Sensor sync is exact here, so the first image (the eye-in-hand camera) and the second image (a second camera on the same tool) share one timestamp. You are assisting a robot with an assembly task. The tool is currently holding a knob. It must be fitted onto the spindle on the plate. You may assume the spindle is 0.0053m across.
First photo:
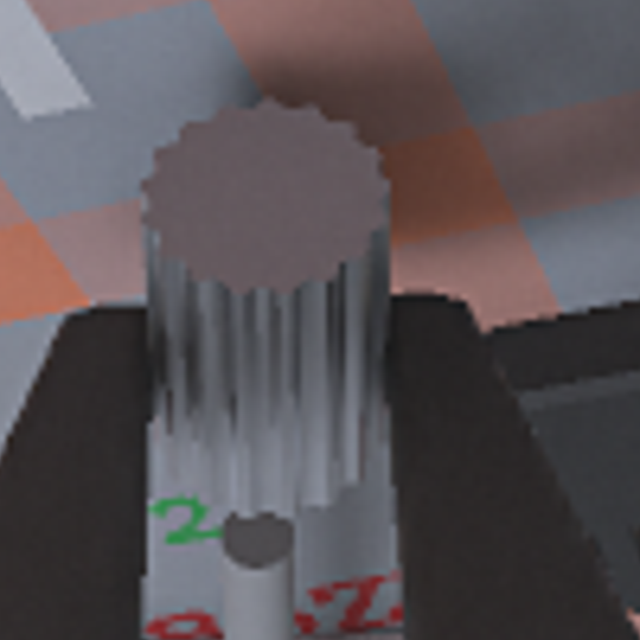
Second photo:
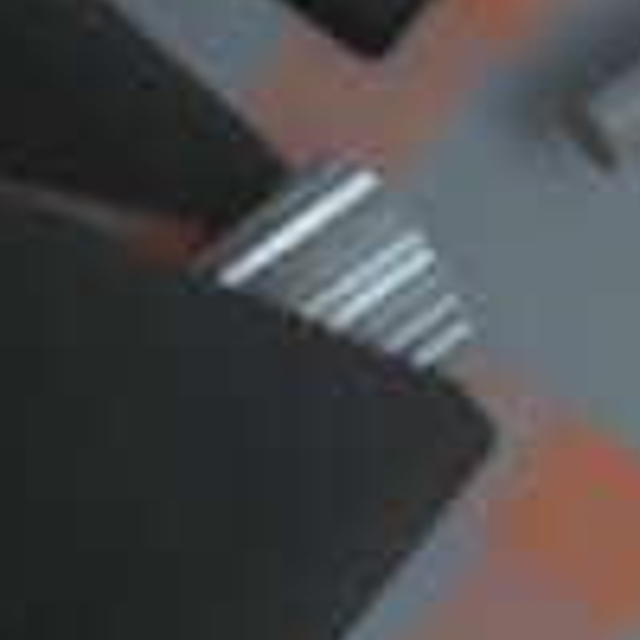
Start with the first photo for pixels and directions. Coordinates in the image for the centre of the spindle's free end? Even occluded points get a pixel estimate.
[257, 535]

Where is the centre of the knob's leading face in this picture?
[270, 421]

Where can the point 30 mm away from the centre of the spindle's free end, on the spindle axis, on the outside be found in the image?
[251, 311]

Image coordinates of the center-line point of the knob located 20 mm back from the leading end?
[266, 234]

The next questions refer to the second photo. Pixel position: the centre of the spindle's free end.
[589, 137]

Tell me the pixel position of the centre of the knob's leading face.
[398, 250]

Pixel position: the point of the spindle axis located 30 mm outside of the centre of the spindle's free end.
[234, 382]

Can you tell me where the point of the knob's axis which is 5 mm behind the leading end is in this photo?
[337, 294]

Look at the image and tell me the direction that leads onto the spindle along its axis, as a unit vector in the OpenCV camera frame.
[0.75, -0.60, 0.29]

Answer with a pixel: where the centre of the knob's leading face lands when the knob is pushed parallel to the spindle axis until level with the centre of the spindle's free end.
[579, 126]

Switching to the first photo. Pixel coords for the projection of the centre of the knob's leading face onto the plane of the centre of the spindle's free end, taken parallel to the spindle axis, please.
[272, 532]

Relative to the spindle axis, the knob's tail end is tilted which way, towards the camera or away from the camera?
away

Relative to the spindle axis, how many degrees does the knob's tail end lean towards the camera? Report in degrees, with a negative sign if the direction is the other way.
-6

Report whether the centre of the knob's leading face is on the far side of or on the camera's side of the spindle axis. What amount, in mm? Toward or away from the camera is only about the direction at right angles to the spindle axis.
far side, 0.2 mm

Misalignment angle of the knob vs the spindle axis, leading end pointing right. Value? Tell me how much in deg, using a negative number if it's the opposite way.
0

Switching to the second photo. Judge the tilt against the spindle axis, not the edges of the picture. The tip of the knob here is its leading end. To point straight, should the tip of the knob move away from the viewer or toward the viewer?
away

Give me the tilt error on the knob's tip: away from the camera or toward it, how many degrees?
Toward the camera, 5°
